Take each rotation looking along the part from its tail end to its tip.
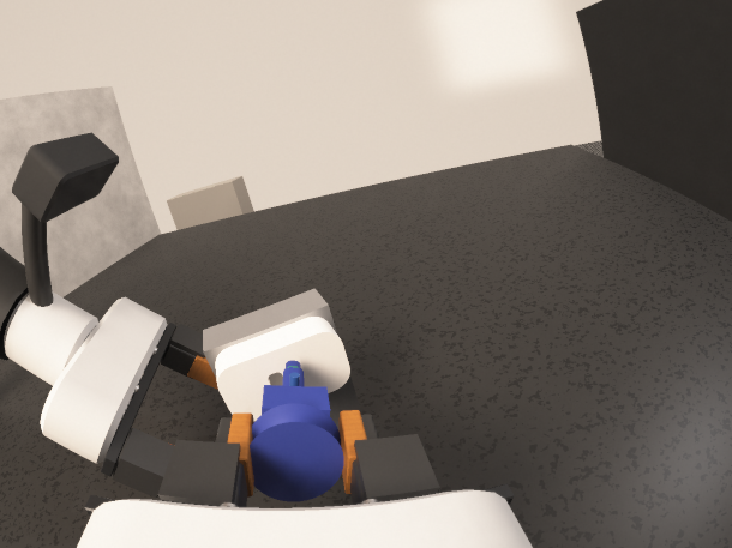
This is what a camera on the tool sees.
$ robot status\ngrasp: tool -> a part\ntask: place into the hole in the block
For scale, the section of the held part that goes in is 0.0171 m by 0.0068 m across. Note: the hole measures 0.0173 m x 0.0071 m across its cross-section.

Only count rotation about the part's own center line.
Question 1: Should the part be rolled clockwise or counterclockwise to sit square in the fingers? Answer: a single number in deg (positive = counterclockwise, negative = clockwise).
4
